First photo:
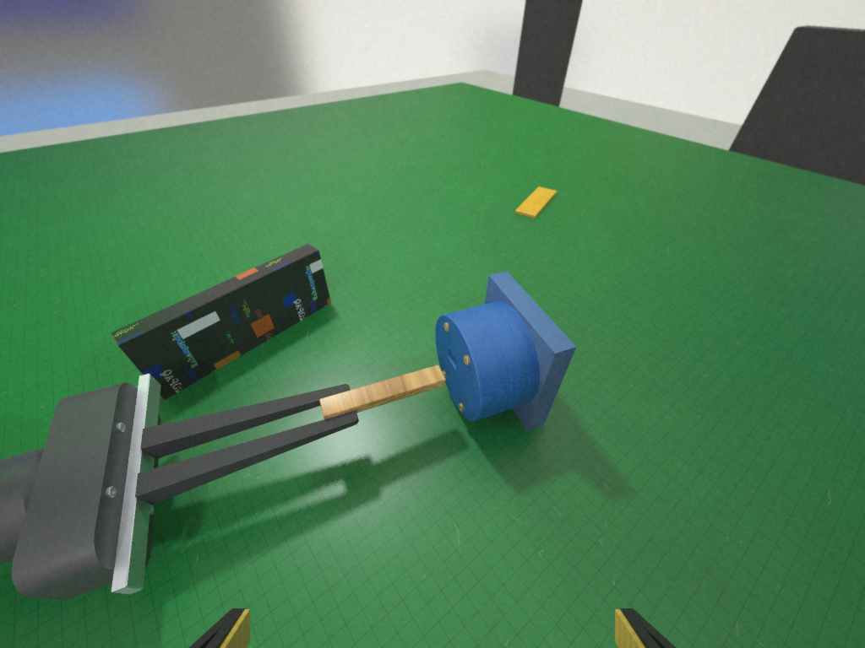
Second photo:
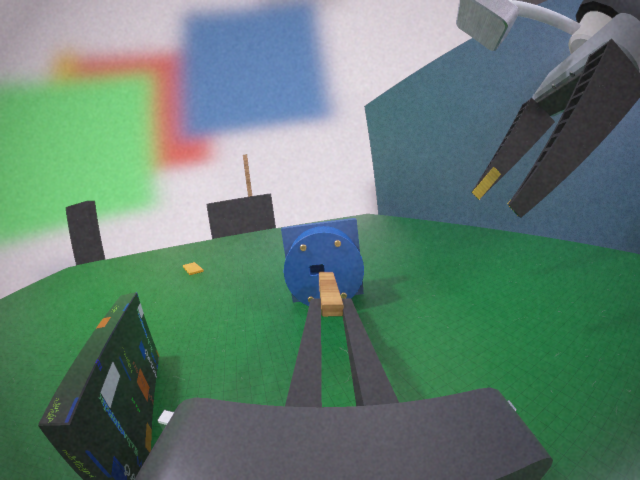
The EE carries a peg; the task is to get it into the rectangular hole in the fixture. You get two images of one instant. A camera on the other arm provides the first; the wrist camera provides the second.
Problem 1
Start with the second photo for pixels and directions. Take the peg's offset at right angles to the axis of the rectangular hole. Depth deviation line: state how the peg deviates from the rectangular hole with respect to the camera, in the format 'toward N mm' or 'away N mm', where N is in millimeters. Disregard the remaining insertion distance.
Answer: away 3.4 mm
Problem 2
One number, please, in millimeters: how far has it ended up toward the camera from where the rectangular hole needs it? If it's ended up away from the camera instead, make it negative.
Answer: -3.4 mm
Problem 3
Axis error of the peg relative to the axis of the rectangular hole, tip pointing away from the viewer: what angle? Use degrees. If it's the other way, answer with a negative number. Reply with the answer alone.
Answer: 4
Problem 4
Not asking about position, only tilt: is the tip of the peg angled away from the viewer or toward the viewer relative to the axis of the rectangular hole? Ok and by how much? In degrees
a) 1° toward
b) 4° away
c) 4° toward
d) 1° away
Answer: b
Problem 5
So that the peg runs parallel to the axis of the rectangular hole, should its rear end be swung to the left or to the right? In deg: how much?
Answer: 2° left
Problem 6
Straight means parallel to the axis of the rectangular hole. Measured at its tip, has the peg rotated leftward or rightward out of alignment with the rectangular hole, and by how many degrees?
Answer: Leftward, 2°
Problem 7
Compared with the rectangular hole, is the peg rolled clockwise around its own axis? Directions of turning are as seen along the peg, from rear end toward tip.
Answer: yes
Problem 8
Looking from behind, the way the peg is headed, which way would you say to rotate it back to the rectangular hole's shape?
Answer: Counterclockwise.
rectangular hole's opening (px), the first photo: (451, 358)
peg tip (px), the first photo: (441, 375)
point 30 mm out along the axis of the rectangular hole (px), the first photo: (410, 370)
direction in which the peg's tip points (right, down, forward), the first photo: [0.92, -0.22, 0.34]
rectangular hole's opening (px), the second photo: (316, 269)
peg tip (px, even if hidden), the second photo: (326, 277)
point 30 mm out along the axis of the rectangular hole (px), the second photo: (316, 280)
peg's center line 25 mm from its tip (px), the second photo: (327, 285)
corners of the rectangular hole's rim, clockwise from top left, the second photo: (308, 266), (323, 264), (324, 273), (310, 275)
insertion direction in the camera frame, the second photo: [0.00, -0.18, 0.98]
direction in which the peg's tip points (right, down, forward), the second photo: [-0.03, -0.12, 0.99]
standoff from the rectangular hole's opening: 10.8 mm
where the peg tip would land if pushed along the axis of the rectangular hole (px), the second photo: (325, 273)
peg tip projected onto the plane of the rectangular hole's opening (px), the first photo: (456, 370)
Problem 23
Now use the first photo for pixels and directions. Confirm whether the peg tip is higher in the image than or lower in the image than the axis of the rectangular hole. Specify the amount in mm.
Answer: 8.7 mm lower
